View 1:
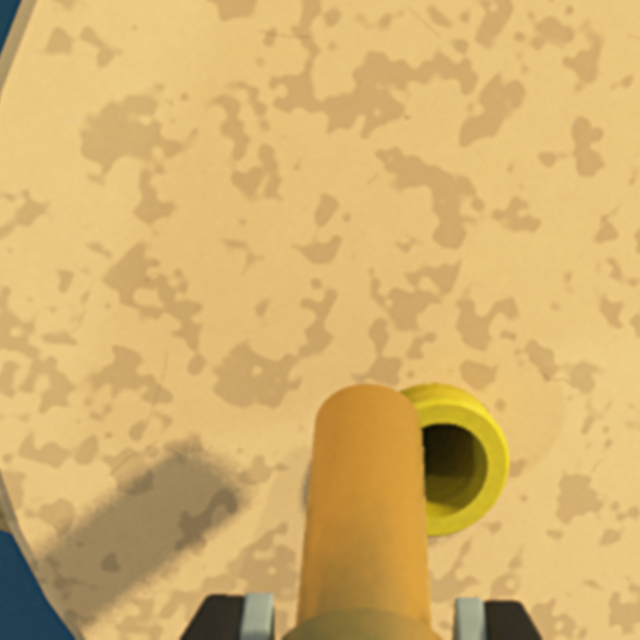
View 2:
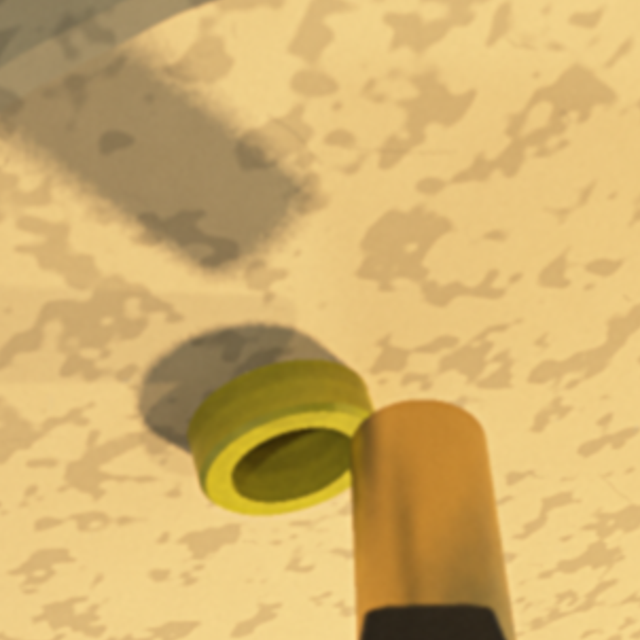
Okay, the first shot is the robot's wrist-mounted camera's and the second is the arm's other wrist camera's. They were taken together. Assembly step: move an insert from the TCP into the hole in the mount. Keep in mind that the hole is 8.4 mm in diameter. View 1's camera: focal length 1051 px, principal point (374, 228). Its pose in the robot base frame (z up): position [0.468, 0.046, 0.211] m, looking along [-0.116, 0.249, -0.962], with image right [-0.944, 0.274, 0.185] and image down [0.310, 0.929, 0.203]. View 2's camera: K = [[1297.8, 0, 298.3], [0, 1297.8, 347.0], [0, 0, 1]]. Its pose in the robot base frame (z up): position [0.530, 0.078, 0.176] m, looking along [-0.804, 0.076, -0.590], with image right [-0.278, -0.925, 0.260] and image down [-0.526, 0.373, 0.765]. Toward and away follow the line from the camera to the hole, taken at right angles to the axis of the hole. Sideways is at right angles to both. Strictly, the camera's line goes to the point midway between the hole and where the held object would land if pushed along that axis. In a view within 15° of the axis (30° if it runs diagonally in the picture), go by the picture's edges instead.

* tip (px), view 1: (367, 427)
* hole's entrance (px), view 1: (439, 470)
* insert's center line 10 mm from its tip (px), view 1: (365, 520)
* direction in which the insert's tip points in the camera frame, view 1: [0.01, -0.45, 0.89]
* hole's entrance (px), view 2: (293, 466)
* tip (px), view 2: (418, 448)
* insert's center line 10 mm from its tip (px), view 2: (430, 585)
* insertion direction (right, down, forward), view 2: [-0.26, -0.76, 0.59]
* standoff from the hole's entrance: 5 mm
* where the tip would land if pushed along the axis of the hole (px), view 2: (392, 382)
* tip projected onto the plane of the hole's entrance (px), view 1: (356, 404)
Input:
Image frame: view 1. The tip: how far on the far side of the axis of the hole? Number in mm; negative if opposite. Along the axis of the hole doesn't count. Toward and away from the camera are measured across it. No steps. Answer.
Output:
-9
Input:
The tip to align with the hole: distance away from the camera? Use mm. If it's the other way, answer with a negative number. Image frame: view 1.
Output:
9
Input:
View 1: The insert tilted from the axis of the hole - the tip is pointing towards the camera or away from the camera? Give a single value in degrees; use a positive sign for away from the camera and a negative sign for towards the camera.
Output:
-9
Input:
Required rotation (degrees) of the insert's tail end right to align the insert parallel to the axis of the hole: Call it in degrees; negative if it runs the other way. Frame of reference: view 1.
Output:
16
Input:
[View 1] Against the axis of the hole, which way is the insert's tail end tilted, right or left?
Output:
left
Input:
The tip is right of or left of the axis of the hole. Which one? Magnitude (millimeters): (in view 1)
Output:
3 mm left
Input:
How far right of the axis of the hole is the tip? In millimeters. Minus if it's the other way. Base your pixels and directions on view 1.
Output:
-3
